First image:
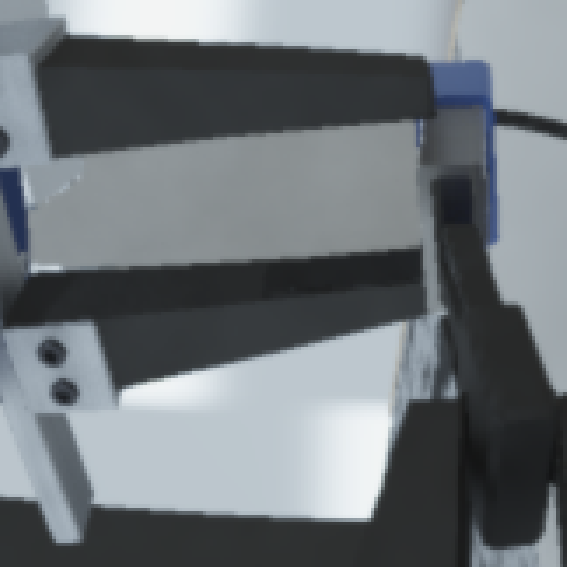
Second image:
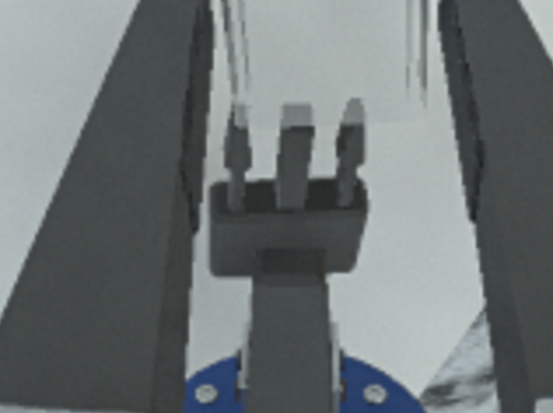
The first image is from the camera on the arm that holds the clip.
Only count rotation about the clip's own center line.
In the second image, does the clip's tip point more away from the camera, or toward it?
Toward

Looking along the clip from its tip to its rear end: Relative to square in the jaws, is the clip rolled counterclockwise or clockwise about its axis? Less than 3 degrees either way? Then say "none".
Counterclockwise

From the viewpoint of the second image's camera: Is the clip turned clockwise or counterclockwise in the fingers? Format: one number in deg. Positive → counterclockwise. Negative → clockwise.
6.0
